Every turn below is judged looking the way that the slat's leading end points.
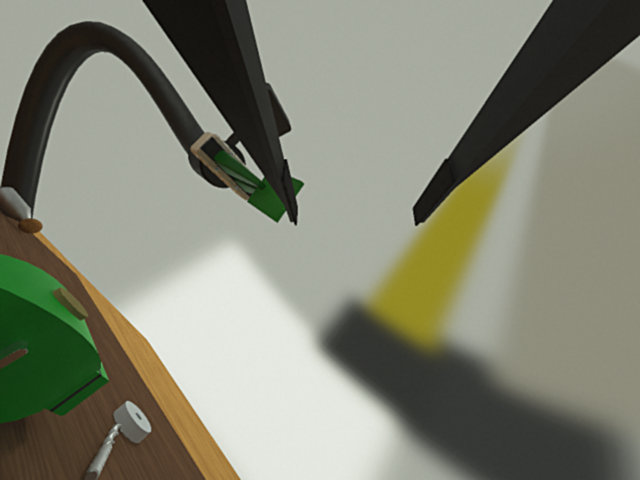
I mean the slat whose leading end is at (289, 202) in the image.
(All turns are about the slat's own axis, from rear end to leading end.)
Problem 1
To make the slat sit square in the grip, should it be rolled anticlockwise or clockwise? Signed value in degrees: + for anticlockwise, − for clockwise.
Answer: 8.6
